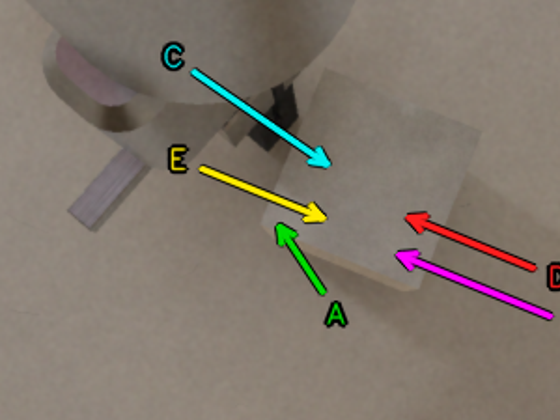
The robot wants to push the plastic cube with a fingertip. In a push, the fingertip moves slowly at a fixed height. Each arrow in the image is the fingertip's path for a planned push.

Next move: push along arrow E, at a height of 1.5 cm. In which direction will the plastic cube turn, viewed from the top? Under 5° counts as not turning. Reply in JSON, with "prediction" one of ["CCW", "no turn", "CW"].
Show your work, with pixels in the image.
The push goes from (201, 168) to (322, 217).
In the image, it goes mostly right.
The center of mass is at (367, 190). Projected to the push's height, it's at (366, 195).
The push's line passes below the center of mass.
Pushing right, below the center of mass, turns it counterclockwise.
Answer: {"prediction": "CCW"}
